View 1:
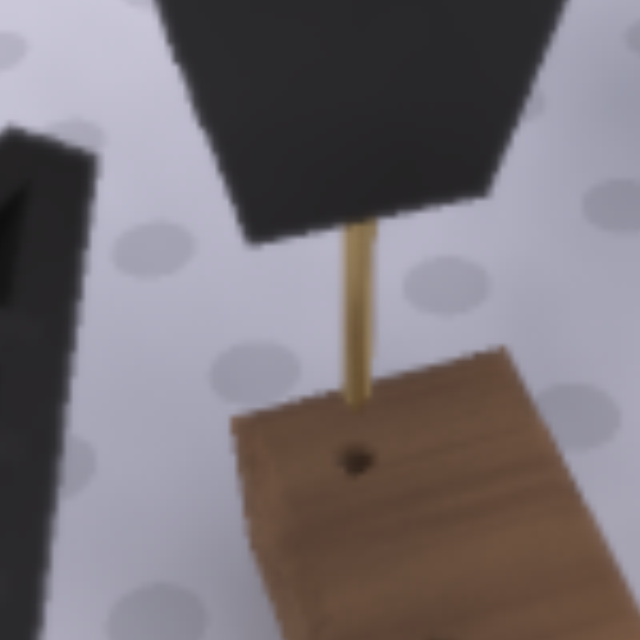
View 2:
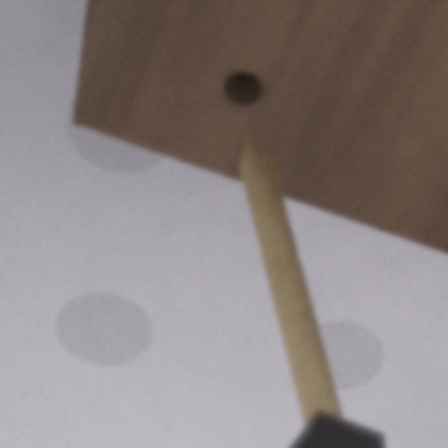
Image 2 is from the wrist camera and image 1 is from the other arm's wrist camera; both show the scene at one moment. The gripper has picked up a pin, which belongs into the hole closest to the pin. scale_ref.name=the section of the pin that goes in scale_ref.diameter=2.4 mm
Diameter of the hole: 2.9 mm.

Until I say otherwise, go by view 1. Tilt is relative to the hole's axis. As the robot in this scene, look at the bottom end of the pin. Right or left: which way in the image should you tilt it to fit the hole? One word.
right
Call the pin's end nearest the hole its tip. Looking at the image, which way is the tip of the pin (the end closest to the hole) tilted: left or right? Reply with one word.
left
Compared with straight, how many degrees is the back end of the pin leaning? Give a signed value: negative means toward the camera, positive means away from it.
-9°
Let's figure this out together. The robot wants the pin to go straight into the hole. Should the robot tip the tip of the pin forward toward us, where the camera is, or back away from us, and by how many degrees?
Forward toward us, 9 degrees.
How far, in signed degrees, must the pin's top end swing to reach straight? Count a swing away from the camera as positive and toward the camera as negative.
+9°
